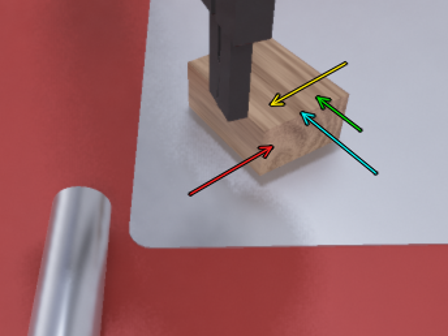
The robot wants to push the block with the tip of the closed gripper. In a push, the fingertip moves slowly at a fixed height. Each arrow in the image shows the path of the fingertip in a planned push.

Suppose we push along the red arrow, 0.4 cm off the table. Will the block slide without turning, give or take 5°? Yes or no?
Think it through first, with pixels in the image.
The push goes from [190, 194] to [271, 147].
In the image, it goes mostly right.
The center of mass is at [262, 100]. Projected to the push's height, it's at [261, 115].
The push's line passes below the center of mass.
Pushing right, below the center of mass, turns it counterclockwise.
Answer: No
